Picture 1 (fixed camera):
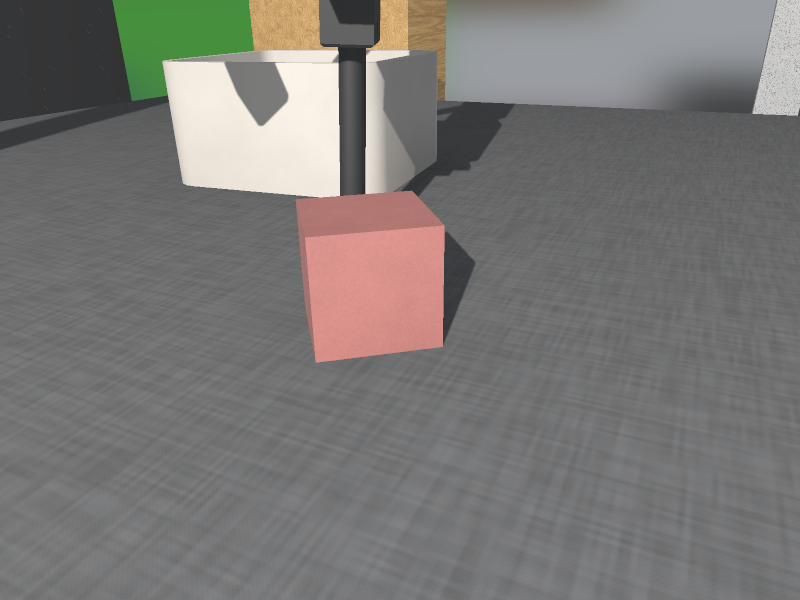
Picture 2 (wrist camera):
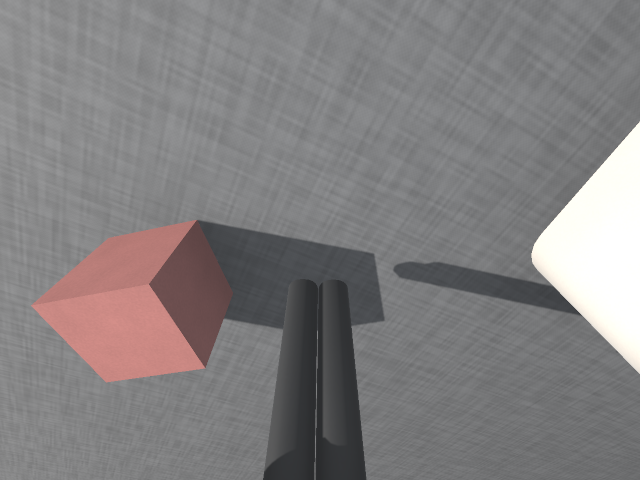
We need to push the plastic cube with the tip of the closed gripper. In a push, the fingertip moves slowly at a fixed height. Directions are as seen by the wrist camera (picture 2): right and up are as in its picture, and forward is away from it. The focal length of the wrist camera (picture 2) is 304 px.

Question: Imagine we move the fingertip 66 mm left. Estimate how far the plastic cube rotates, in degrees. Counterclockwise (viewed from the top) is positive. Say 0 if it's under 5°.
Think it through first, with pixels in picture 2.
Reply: The push goes from (318, 285) to (137, 285).
In picture 2, it goes mostly left.
The center of mass is at (153, 298). Projected to the push's height, it's at (149, 303).
The push's line passes above the center of mass.
Pushing left, above the center of mass, turns it counterclockwise.
Answer: 35
